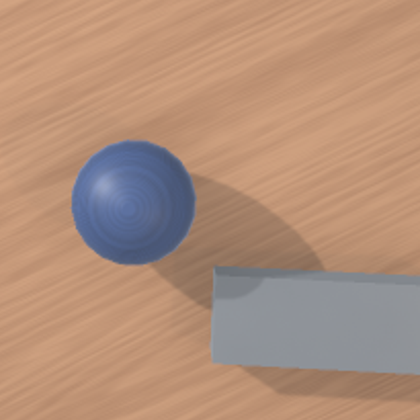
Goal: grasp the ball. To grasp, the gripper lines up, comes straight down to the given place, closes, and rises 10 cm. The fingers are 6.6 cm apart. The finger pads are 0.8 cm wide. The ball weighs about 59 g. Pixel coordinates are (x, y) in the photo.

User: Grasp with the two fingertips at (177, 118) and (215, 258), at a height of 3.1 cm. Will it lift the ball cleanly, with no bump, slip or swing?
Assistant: No
